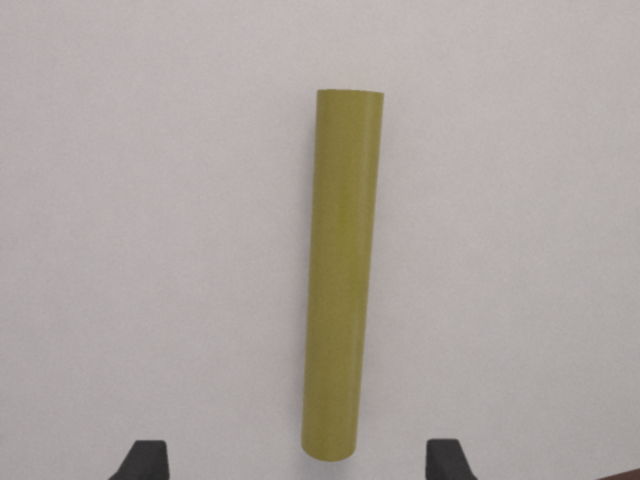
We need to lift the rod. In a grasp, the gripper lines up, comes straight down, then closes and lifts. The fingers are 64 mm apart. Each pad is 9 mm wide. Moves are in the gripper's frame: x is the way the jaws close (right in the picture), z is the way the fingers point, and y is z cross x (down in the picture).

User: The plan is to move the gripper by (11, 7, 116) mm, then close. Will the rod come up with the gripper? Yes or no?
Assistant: No
